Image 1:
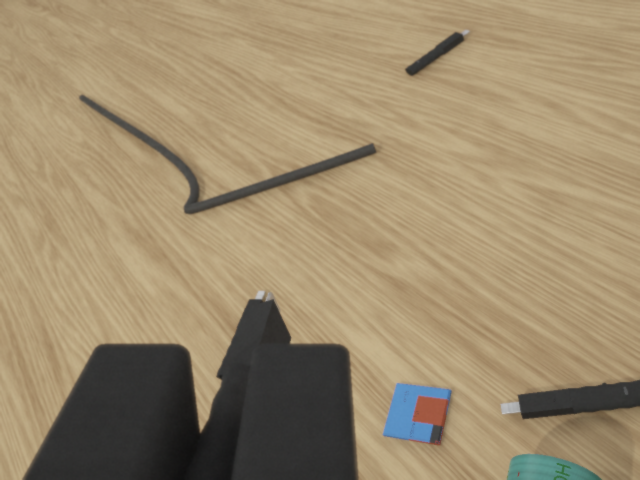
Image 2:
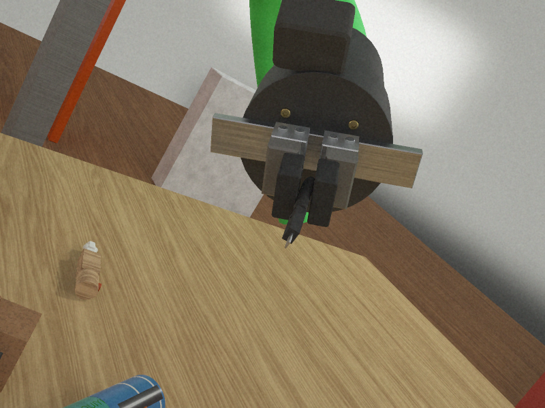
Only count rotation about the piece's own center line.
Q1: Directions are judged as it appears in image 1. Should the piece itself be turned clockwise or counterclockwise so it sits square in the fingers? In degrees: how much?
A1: clockwise, 21°
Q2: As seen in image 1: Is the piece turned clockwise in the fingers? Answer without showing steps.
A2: no
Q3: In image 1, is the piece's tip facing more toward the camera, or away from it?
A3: away
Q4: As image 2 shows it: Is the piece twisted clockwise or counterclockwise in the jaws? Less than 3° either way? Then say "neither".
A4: clockwise
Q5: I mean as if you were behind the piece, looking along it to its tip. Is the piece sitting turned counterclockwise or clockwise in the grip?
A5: counterclockwise
